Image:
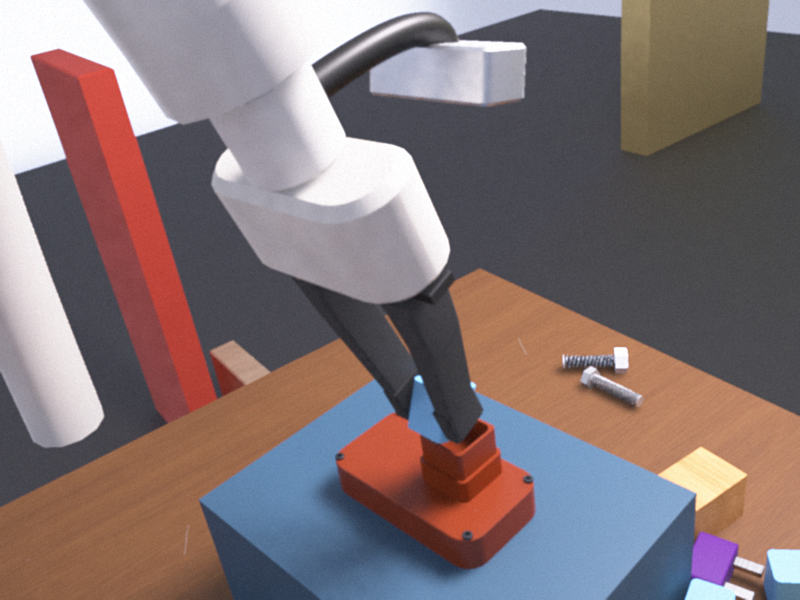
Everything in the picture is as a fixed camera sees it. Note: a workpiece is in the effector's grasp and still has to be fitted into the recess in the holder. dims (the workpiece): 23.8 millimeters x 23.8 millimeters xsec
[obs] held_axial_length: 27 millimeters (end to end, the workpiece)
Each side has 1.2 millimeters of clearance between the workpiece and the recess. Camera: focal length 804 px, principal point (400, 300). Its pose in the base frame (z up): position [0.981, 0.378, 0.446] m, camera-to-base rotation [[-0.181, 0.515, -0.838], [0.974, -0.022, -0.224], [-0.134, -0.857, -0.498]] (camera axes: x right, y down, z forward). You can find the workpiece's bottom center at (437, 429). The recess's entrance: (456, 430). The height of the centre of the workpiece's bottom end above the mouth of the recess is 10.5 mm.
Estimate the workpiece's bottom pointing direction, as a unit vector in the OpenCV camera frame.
[-0.13, 0.95, 0.27]
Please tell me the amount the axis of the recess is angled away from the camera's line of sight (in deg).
50°
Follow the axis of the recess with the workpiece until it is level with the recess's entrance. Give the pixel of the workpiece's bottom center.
(439, 445)
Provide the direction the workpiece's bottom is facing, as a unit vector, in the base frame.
[0.28, -0.21, -0.94]
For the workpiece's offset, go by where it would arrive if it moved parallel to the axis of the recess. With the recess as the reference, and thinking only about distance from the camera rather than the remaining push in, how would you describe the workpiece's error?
Closer to the camera than the target
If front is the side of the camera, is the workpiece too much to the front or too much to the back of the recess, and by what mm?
Too much to the front, 10 mm.
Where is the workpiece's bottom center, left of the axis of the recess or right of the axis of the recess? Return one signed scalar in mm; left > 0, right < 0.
10
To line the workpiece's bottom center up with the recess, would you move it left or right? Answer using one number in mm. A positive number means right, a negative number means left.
10
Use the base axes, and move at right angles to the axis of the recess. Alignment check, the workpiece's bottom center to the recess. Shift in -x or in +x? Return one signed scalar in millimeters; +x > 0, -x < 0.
-12
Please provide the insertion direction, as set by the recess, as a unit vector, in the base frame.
[0.00, 0.00, -1.00]
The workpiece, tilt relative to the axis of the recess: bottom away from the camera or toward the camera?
toward
